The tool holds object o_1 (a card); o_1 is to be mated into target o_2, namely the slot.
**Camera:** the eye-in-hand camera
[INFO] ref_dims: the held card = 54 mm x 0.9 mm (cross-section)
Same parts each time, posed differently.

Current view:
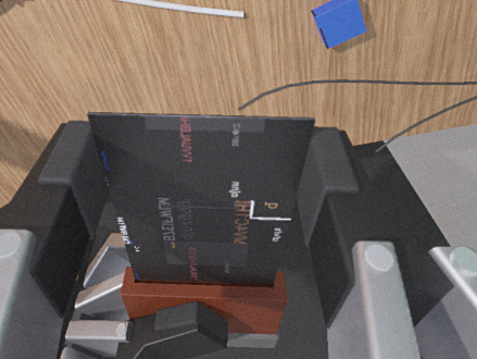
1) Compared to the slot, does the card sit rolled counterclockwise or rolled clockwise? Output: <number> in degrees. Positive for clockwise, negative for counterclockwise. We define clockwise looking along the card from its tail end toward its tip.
0

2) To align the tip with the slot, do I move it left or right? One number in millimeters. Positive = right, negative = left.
0.0

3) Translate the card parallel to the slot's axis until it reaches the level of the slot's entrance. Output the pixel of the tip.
(204, 282)

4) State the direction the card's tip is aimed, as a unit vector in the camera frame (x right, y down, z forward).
[0.00, 0.78, 0.63]

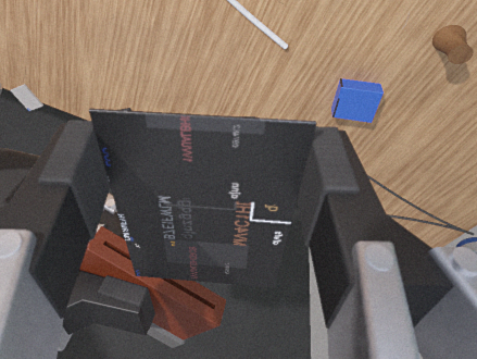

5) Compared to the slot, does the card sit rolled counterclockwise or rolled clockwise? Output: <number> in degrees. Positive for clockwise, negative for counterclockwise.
-13

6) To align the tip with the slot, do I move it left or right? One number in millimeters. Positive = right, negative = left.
-11.5

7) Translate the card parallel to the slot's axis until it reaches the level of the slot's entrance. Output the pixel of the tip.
(184, 292)

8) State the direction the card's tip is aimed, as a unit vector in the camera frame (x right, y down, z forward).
[0.00, 0.78, 0.63]
